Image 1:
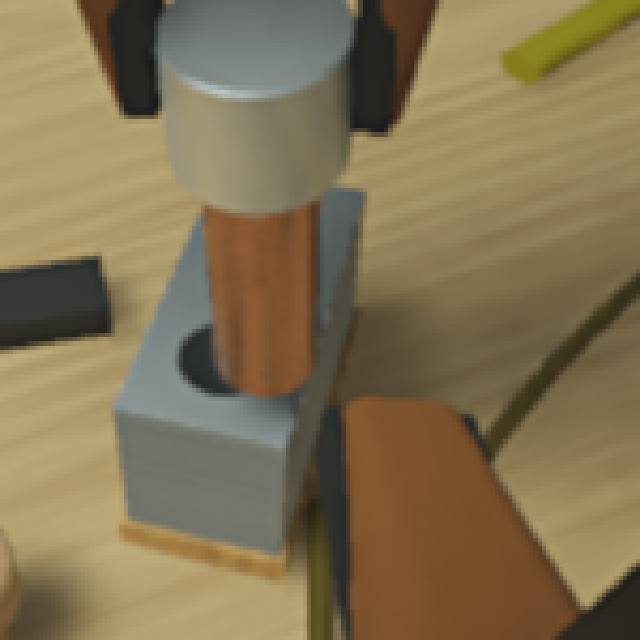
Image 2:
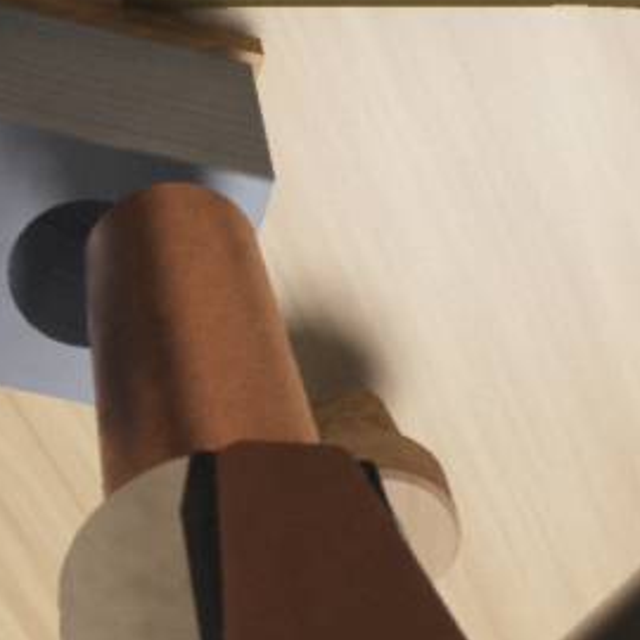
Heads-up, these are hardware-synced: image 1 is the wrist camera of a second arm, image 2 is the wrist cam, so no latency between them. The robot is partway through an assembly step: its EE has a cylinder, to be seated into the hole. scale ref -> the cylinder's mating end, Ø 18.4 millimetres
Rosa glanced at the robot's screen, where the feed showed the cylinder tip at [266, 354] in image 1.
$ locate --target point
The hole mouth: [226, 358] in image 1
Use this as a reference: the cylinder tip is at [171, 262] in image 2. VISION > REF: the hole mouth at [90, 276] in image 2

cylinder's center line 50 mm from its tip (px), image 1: [259, 152]
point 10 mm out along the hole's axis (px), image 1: [225, 323]
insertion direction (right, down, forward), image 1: [0.02, 0.64, 0.76]
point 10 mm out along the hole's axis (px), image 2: [87, 317]
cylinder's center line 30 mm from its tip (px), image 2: [203, 428]
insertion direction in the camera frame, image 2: [0.05, -0.52, 0.85]
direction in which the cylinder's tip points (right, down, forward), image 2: [-0.03, -0.55, 0.84]
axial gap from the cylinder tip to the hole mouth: 12 mm
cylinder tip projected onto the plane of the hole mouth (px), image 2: [169, 214]
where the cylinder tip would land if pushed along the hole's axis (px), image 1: [265, 395]
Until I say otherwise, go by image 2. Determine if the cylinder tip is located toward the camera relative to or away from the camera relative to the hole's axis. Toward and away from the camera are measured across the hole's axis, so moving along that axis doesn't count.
toward
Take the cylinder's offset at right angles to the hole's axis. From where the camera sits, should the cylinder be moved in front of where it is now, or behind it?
behind
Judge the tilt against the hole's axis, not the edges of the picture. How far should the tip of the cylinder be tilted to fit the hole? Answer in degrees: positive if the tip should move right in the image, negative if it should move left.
+4°
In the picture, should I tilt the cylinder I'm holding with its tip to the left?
No
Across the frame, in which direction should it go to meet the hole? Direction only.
left
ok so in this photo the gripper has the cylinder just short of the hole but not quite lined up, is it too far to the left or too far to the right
too far to the right
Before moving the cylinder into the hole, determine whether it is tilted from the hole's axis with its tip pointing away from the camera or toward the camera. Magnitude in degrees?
toward, 2°
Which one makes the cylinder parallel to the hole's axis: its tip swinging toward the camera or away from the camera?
away
